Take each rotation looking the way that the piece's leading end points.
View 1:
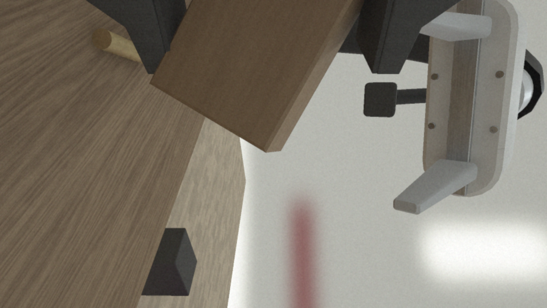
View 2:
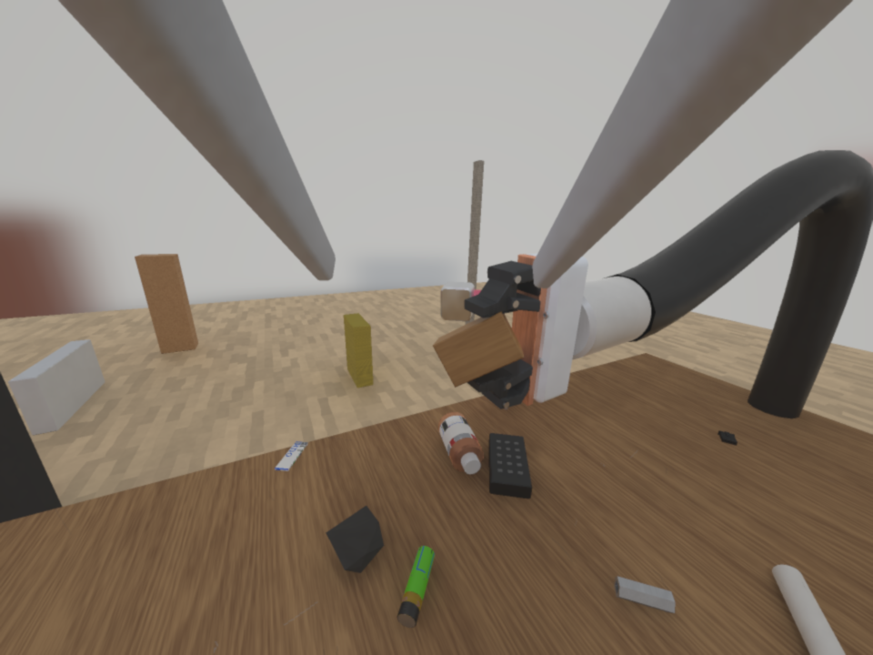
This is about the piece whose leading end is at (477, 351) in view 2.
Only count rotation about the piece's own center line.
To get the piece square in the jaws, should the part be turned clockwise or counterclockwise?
counterclockwise
